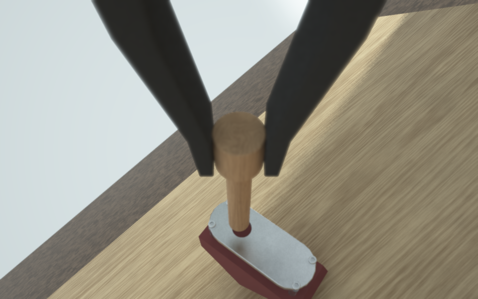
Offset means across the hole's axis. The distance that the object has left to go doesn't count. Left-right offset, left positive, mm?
1.7 mm
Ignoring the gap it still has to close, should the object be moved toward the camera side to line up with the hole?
No
